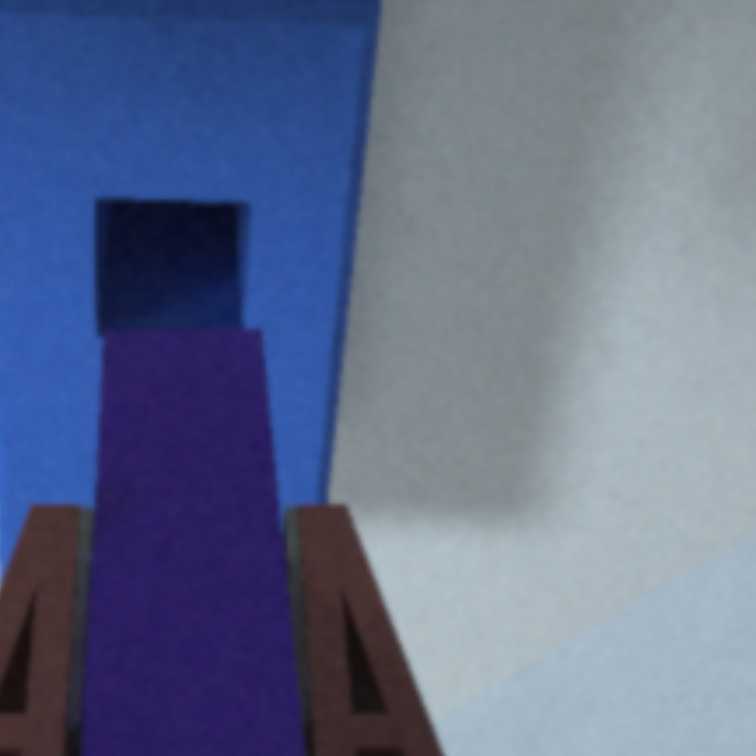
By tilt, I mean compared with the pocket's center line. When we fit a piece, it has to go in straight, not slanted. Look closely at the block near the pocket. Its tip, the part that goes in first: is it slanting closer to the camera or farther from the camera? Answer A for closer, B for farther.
A
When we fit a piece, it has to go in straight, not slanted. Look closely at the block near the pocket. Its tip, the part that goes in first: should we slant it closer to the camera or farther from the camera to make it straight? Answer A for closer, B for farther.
B
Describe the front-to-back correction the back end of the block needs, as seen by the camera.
Leaning toward the camera
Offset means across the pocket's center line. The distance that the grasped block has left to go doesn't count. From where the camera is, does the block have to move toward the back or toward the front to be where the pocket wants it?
back
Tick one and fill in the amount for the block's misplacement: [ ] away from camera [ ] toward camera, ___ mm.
Toward camera, 8.1 mm
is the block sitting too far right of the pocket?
yes
